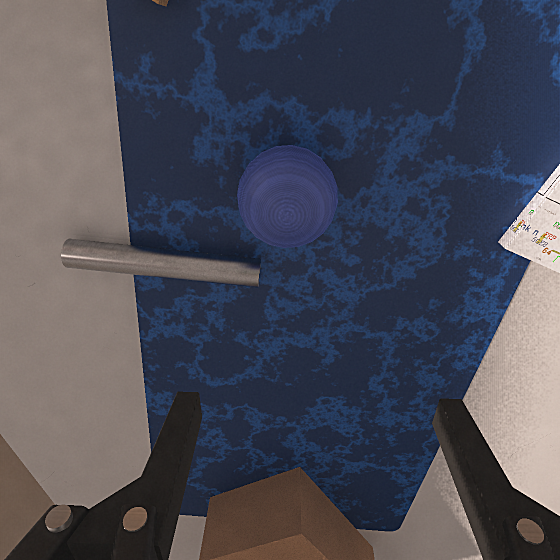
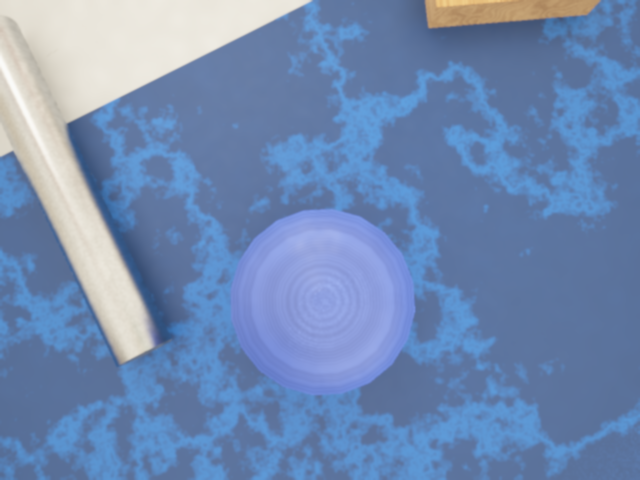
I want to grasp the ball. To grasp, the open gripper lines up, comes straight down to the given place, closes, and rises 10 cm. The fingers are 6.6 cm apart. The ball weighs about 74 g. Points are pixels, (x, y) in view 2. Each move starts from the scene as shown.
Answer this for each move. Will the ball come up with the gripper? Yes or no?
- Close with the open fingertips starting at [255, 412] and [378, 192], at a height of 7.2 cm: No
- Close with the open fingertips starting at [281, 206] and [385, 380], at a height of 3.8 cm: Yes
